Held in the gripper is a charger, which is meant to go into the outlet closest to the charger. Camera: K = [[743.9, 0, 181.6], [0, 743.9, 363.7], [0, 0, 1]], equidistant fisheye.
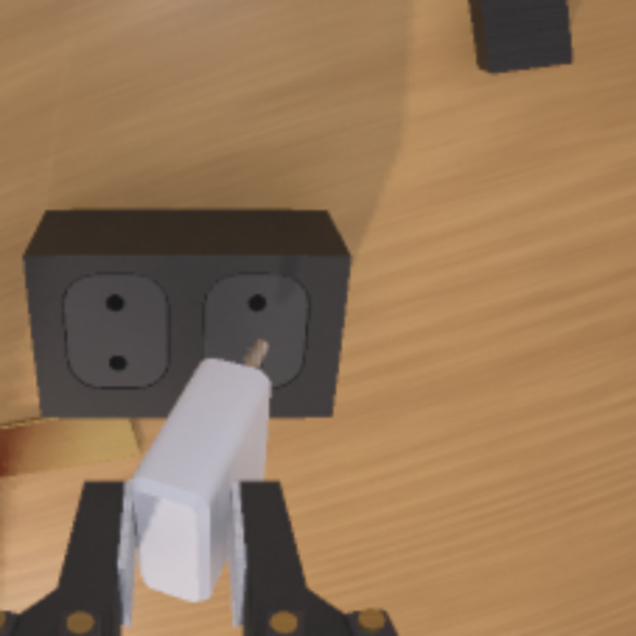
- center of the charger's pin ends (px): (259, 372)
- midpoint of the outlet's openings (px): (255, 333)
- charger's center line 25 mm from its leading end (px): (227, 436)
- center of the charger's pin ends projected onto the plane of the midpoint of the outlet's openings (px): (255, 346)
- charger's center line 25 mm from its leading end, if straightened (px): (268, 428)
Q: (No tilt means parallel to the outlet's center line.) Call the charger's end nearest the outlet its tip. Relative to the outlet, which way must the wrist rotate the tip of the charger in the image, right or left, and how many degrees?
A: Left, 24 degrees
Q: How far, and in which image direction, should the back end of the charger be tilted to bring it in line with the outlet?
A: 24° to the right
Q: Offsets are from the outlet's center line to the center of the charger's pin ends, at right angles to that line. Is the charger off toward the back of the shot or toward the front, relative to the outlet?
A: Toward the back
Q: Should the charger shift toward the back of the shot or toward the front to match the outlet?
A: Toward the front
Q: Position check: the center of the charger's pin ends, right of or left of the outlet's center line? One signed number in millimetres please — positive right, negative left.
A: -1
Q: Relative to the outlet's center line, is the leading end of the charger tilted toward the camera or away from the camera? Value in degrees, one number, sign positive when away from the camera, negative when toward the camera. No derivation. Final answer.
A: -5
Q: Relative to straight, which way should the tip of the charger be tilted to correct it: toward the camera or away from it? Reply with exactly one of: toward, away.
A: away
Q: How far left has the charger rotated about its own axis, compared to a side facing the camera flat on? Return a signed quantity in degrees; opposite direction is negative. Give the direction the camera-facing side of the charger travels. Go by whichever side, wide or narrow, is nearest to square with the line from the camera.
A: 18
